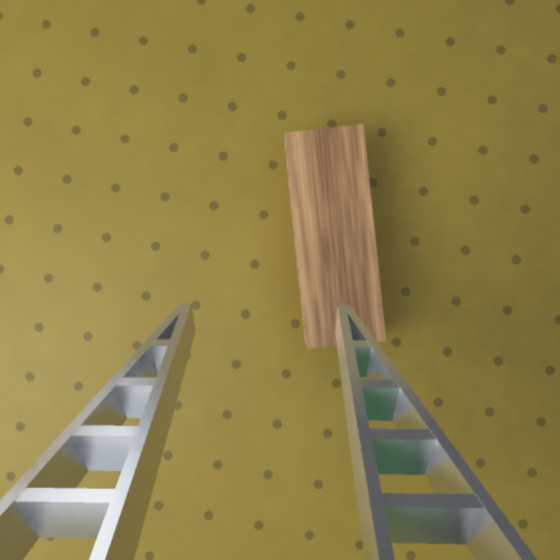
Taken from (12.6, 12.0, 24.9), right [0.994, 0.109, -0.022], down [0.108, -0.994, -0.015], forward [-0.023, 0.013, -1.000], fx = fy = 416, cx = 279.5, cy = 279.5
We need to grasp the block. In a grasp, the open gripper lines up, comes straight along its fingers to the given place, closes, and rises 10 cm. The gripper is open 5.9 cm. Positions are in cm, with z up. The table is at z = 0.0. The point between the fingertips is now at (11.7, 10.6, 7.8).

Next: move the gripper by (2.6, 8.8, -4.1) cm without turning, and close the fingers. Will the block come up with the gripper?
No

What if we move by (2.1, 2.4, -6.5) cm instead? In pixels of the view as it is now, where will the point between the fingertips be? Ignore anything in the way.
(312, 271)

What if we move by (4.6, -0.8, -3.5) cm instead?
(358, 339)

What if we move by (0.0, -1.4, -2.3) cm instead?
(264, 344)

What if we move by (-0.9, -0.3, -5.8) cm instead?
(253, 312)
